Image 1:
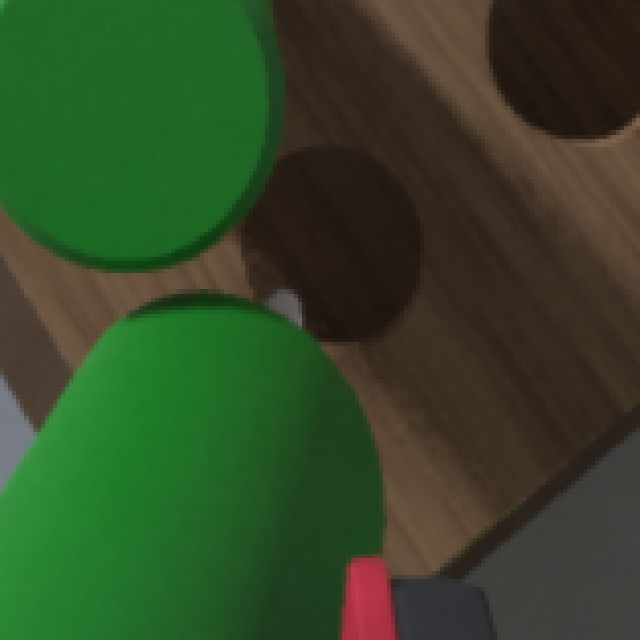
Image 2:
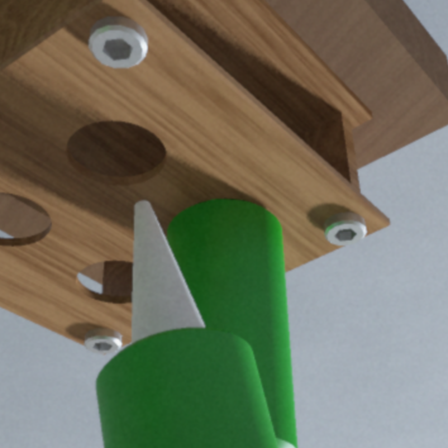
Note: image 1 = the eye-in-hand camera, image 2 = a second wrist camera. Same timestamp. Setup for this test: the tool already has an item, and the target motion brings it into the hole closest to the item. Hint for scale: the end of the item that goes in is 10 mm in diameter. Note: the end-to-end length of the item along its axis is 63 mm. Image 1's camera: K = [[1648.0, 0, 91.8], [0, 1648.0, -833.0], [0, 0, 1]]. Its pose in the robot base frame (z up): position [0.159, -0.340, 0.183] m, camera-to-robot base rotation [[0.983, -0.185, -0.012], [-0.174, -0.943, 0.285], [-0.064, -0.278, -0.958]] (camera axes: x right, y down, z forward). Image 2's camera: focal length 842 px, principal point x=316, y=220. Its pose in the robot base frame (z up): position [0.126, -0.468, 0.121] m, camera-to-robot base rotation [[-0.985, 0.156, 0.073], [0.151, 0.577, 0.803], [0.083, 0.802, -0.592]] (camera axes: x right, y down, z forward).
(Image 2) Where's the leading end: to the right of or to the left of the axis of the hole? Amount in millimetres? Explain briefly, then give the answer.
Leading end at x=142, y=205, hole at x=117, y=154
Gap along the axis ≈ 9.7 mm
Pushed straight in, it lands at x=145, y=149
Its miss has a component of 27.9 px to the right
Scale that way ≈ 7.4 px/mm
Offset = 27.9 / 7.4 = 3.8 mm
Answer: 3.8 mm right
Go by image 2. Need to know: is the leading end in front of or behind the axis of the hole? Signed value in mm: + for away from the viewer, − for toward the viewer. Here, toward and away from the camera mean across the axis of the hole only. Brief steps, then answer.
Image 2: leading end at x=142, y=205, hole at x=117, y=154
Image 1: leading end at x=285, y=307, hole at x=332, y=247
Let g be the gap along the axis, d the offset away from image 2's camera, and s the offset to the right in image 2
s ≈ 3.8 mm
In image 2 it looks 6.4 mm out along the axis: 0.76 g + 0.65 d - 0.01 s = 6.4
In image 1 it looks 2.8 mm out along the axis: 0.3 g - 0.88 d - 0.37 s = 2.8
Solving: g = 9.7 mm, d = -1.5 mm
Answer: -1.5
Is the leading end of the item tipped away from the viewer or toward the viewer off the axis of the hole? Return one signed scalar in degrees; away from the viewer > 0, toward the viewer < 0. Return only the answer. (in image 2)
2
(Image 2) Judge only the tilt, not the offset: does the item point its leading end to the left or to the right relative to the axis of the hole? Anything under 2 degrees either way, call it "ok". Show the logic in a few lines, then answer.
Leading end at x=142, y=205
30 mm back along its center line: x=184, y=411
If it were straight, that would be at x=131, y=420
The difference has a component of 51.6 px to the right
At about 9.16 px/mm, that's 51.6 / 9.16 = 5.6 mm
Its tail end leans asin(5.6 / 30) = 11° that way, so its leading end points to the left
Answer: left
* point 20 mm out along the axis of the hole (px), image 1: x=356, y=359
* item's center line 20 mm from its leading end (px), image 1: x=234, y=439
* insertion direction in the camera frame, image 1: [0.06, 0.28, 0.96]
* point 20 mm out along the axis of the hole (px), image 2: x=107, y=275
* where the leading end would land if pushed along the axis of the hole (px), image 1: x=279, y=256
